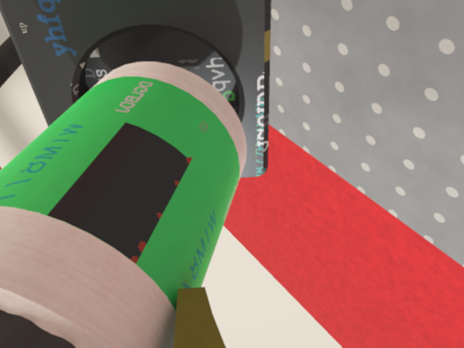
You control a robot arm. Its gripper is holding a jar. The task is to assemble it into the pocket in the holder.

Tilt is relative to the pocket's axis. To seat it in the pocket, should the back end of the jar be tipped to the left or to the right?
right
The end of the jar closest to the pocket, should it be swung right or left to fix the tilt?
It should be swung left.
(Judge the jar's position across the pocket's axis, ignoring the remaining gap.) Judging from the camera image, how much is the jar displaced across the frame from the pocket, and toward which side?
4.2 mm toward the right
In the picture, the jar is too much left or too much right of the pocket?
Too much right
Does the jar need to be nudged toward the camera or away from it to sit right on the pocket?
Away from it
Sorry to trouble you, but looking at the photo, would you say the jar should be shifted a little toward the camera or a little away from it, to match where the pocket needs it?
away
